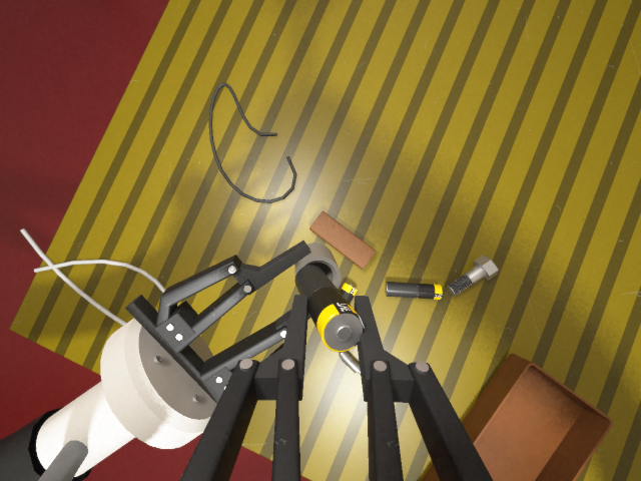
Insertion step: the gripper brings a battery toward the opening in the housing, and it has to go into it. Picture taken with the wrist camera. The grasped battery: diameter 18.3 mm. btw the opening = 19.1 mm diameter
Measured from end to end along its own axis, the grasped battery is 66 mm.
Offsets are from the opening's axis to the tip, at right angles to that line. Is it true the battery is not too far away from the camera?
Yes

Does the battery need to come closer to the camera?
No.

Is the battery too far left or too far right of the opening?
left

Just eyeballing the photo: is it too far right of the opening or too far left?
It's too far left.

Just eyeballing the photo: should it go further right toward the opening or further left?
It should go further right.

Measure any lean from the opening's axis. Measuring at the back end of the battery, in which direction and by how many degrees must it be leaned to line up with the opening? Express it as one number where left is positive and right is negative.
+9°

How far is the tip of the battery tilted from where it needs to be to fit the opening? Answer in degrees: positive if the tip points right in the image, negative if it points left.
-9°

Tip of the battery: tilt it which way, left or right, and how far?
9° to the right
